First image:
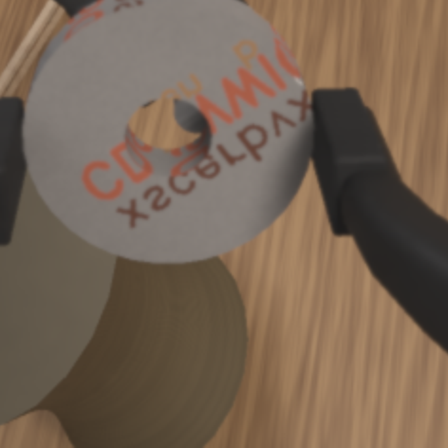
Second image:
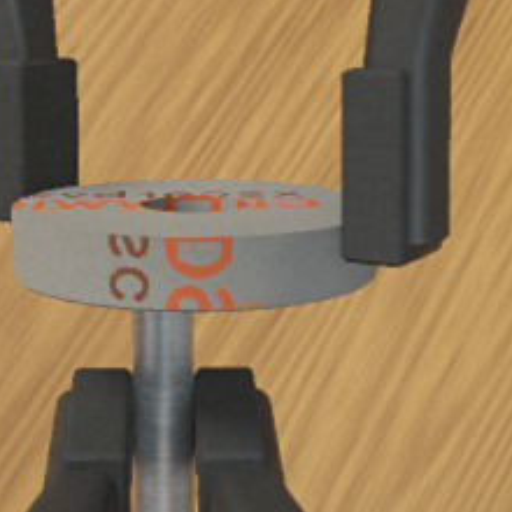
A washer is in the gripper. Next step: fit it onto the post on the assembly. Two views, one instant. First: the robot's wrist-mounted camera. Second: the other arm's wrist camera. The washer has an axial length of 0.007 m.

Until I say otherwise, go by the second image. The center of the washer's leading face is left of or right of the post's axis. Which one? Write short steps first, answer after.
Leading end at (194, 269), post at (162, 266)
Gap along the axis ≈ 0.1 mm
Pushed straight on, it lands at (194, 270)
Its miss has a component of 31.9 px right
Scale that way ≈ 9.9 px/mm
Offset = 31.9 / 9.9 = 3.2 mm
Answer: right
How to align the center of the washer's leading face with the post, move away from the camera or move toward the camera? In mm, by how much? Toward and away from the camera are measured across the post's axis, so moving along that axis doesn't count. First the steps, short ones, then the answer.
The second image: leading end at (194, 269), post at (162, 266)
The first image: leading end at (167, 111), post at (198, 111)
Let g be the gap along the axis, d the offset away from the second image's camera, and s the offset to the right in the second image
s ≈ 3.2 mm
In the second image it looks -0.3 mm out along the axis: 0.98 g + 0.2 d = -0.3
In the first image it looks -0.3 mm out along the axis: 0.47 g + 0.76 d + 0.44 s = -0.3
Solving: g = 0.2 mm, d = -2.4 mm
Answer: away, 2.4 mm
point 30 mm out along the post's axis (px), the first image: (210, 253)
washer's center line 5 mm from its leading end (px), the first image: (168, 131)
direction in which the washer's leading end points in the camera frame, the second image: [0.01, 1.00, 0.07]
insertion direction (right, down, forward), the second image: [0.01, 1.00, 0.07]
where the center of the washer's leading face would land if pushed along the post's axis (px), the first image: (167, 111)
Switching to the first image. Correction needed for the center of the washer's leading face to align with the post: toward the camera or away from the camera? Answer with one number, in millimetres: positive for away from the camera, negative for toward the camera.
+0.3
